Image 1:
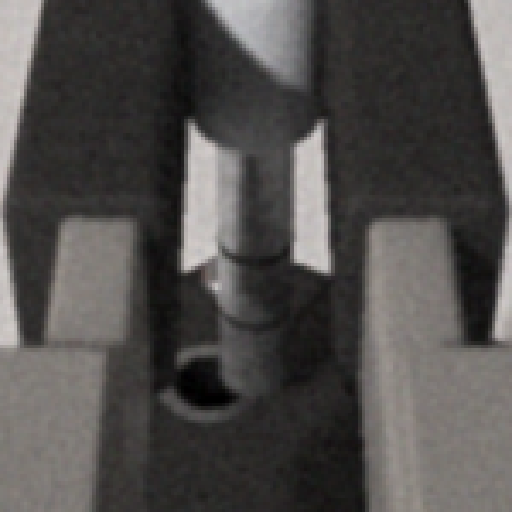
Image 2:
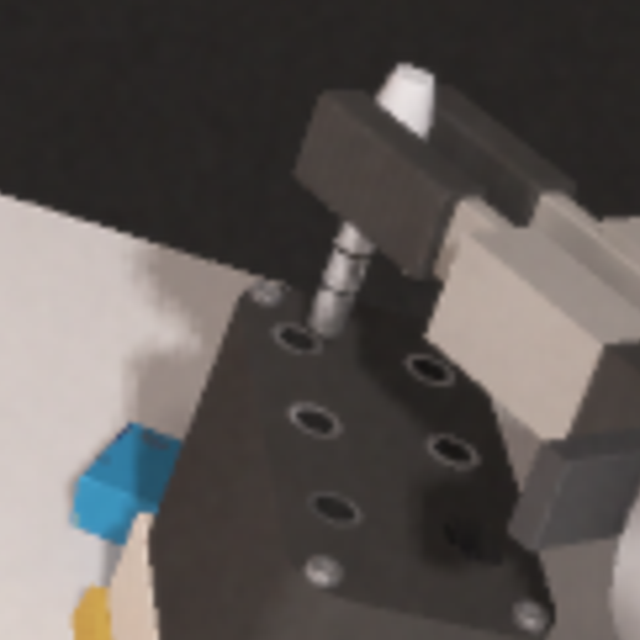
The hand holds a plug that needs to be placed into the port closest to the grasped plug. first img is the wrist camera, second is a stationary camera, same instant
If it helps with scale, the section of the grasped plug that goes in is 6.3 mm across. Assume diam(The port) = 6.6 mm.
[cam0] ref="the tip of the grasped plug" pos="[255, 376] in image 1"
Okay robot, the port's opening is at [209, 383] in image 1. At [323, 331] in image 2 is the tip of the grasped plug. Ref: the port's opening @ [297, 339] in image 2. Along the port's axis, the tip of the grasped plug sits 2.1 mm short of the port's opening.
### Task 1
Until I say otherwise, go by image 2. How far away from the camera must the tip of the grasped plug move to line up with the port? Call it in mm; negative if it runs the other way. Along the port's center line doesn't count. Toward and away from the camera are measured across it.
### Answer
-2
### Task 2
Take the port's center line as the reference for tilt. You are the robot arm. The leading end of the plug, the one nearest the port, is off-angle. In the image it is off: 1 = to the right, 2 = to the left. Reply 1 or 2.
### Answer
1
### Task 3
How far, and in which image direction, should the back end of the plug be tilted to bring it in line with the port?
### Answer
2.0° to the right
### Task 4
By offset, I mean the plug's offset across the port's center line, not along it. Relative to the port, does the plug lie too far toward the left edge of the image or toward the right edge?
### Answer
It lies too far toward the right edge.
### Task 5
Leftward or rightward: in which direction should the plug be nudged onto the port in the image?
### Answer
Leftward
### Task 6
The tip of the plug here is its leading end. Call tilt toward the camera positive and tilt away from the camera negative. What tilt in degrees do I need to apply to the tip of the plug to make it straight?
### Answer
-1.7°
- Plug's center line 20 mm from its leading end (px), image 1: [255, 209]
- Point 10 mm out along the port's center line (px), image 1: [206, 309]
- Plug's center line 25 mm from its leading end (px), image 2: [368, 207]
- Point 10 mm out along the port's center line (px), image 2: [316, 292]
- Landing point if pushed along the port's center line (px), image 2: [319, 341]
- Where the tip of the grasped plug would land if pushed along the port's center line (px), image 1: [255, 392]
